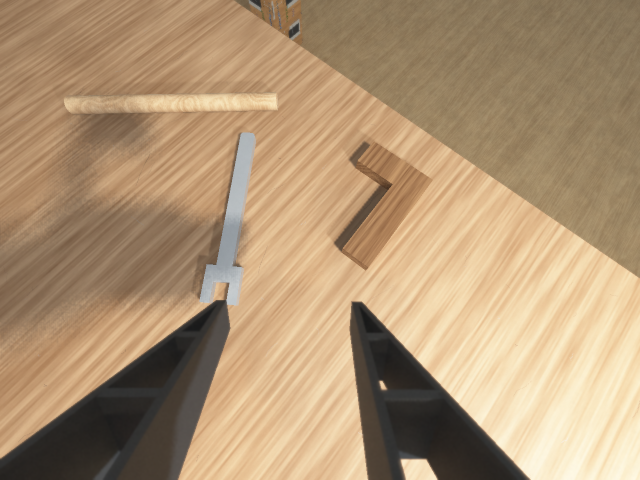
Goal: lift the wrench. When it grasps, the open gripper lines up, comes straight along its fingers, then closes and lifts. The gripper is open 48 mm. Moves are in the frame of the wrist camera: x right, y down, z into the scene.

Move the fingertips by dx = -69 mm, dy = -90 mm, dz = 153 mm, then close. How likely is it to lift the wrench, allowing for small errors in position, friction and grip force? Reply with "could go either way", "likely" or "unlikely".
unlikely

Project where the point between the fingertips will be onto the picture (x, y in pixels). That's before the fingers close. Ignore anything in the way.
(233, 175)

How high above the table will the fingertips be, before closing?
14 mm
